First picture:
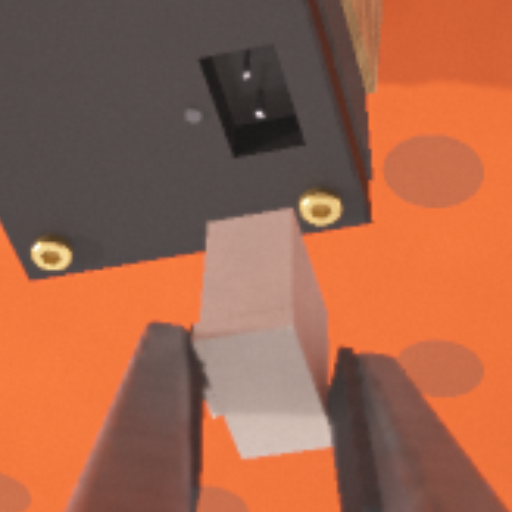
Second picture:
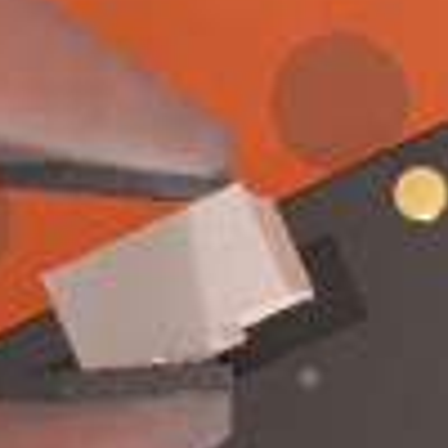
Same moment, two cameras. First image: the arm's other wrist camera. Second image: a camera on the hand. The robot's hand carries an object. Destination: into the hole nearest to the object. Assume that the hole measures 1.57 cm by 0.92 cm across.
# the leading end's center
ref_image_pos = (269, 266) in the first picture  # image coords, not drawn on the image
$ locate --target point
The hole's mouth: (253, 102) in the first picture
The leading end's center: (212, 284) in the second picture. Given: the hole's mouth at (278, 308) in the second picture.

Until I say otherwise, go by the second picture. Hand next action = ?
Move the object 2.4 mm toward the bottom of the picture. Then slide it straight in.
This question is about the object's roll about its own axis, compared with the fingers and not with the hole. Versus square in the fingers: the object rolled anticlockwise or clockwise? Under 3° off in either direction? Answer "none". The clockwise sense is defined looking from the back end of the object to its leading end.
Anticlockwise
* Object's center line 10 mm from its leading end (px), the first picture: (267, 344)
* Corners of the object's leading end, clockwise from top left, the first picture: (208, 220), (292, 205), (327, 311), (248, 323)
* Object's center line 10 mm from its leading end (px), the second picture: (183, 284)
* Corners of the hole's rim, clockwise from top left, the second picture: (188, 298), (331, 231), (370, 317), (226, 383)
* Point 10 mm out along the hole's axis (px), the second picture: (258, 309)
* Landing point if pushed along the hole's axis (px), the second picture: (274, 283)
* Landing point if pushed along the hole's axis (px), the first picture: (273, 103)
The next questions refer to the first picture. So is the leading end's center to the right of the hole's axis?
Yes
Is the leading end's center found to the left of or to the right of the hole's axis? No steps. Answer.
Right
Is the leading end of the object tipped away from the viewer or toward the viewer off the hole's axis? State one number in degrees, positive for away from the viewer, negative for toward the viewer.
0
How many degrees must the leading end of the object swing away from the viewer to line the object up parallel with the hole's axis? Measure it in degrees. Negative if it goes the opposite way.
0
